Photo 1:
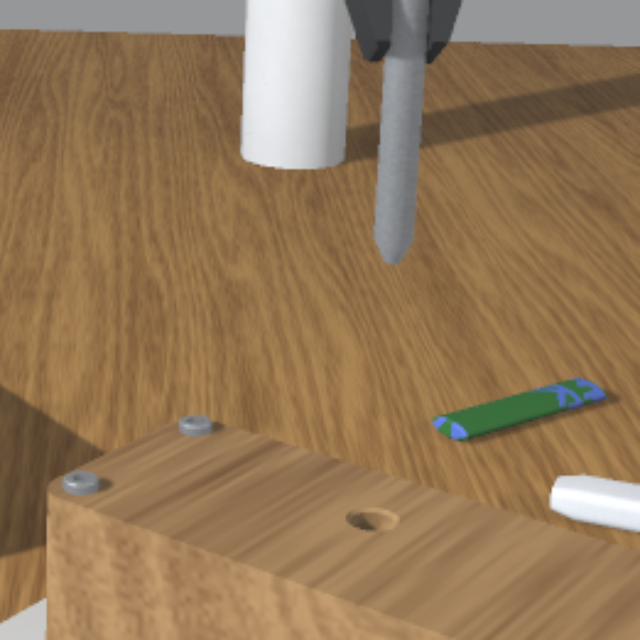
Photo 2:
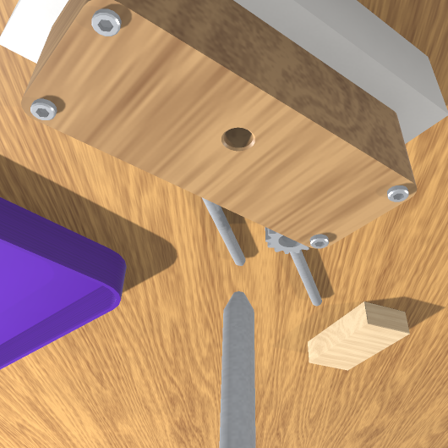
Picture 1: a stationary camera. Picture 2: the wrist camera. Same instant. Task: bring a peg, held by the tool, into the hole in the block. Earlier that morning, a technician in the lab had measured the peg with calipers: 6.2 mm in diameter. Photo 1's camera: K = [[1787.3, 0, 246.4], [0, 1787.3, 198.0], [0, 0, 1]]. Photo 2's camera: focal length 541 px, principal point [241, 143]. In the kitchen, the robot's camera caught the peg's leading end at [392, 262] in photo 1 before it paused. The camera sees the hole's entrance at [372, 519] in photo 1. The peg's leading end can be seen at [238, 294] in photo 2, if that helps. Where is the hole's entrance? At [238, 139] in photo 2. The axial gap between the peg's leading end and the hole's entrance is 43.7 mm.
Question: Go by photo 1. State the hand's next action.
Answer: It's lined up and straight, so slide it straight in.
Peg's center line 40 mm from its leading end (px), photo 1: [408, 7]
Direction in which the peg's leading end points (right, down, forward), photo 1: [-0.04, 0.96, 0.26]
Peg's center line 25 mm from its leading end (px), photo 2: [237, 427]
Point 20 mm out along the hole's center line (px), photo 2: [237, 201]
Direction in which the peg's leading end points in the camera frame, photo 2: [0.01, -0.73, 0.68]
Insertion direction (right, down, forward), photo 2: [0.00, -0.73, 0.68]
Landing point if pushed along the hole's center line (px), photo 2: [240, 138]
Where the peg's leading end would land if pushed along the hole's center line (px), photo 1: [375, 518]

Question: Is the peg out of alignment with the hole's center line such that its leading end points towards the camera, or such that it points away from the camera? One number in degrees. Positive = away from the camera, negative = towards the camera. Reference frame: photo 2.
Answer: 0
